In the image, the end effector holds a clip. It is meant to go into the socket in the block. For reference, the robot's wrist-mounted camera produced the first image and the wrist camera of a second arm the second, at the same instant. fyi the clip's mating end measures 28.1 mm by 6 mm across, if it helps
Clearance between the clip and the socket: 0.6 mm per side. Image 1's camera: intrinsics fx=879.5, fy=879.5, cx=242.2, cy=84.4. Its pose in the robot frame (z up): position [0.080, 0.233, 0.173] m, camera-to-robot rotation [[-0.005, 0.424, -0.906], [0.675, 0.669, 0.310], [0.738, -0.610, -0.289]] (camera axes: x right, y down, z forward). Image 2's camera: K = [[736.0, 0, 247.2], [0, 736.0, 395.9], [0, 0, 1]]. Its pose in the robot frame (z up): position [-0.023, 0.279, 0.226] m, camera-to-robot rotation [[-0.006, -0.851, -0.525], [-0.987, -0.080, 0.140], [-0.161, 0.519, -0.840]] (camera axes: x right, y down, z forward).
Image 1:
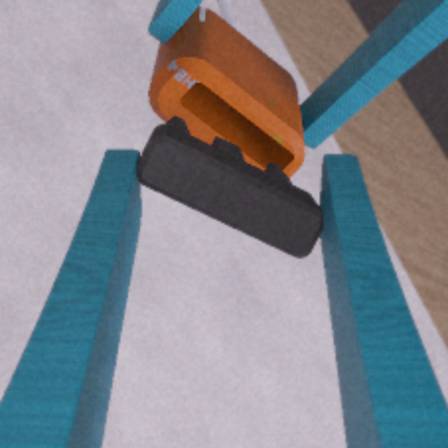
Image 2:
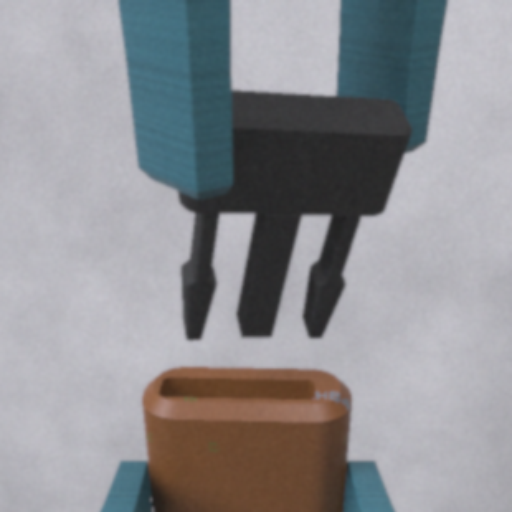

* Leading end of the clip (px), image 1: (221, 153)
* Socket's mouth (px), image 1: (237, 129)
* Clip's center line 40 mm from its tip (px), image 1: (231, 194)
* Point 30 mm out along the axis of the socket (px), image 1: (237, 202)
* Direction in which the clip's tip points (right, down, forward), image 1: [-0.06, -0.09, 0.99]
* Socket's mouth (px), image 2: (237, 388)
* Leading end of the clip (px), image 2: (253, 327)
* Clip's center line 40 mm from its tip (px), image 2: (297, 126)
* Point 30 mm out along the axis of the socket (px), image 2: (234, 235)
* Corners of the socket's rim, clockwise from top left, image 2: (163, 377), (314, 380), (315, 400), (157, 396)
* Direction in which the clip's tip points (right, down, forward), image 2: [-0.15, 0.64, 0.75]
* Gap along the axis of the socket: 12 mm
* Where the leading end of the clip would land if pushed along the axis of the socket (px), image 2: (253, 383)
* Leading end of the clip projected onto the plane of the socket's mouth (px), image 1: (222, 127)

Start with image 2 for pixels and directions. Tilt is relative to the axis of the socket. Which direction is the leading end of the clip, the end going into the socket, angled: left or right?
left

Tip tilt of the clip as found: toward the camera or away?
As found, the tip is tilted 18° away from the camera.

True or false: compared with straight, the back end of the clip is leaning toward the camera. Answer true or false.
true

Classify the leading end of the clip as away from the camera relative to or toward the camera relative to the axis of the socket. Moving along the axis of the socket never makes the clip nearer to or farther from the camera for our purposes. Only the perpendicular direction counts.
Away

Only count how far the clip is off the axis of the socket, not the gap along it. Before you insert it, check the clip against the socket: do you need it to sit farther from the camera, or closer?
Closer

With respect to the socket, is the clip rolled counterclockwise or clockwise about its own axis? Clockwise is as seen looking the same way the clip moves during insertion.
Counterclockwise

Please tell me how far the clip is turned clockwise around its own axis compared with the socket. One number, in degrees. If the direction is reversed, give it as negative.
-14

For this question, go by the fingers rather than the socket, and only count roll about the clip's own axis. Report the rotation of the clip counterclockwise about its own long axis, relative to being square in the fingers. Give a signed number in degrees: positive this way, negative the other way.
-25

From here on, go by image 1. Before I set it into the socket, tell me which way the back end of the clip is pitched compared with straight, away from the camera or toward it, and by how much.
Toward the camera by 20°
